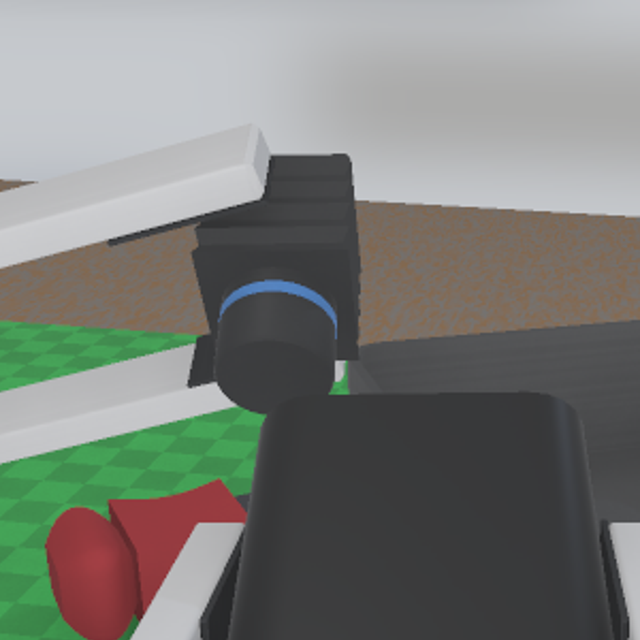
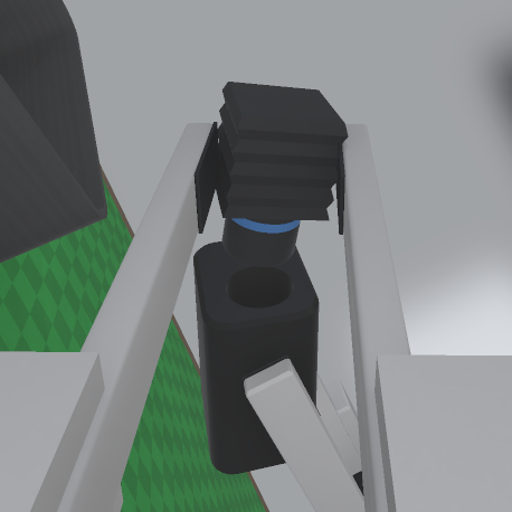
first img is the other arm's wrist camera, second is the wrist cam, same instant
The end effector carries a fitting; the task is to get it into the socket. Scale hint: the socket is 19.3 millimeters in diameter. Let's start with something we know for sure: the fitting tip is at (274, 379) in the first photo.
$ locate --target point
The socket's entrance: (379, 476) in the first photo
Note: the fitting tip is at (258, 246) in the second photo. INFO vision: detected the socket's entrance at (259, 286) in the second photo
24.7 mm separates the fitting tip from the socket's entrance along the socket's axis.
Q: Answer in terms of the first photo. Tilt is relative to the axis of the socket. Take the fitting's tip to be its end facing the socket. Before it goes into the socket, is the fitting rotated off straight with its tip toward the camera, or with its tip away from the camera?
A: It's rotated with its tip away from the camera.
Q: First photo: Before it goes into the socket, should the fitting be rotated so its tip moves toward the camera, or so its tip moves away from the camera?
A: It should be rotated so its tip moves toward the camera.
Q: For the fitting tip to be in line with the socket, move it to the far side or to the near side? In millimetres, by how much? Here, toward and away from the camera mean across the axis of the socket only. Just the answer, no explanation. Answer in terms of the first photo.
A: 6 mm to the near side
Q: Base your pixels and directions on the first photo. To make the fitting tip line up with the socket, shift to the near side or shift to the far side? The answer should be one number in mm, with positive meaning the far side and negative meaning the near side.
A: -6
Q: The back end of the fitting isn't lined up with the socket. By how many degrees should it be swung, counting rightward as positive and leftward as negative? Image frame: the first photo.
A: +2°
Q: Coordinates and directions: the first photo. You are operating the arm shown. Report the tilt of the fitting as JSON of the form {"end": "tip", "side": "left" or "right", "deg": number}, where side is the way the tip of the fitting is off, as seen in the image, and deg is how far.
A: {"end": "tip", "side": "right", "deg": 2}
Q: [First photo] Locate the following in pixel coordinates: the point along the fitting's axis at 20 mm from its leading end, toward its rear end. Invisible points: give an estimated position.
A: (281, 285)
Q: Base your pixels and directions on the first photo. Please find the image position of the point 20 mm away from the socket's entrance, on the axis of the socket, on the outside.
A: (384, 381)
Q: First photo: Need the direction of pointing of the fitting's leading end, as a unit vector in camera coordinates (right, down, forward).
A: [0.05, 0.80, -0.59]
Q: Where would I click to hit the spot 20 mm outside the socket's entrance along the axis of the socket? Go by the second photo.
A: (258, 225)
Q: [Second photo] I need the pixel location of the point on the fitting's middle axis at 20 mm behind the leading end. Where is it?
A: (271, 174)
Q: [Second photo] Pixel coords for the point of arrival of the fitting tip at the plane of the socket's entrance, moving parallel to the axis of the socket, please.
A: (259, 326)
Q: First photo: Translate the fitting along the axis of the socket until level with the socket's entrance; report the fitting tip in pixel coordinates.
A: (257, 495)
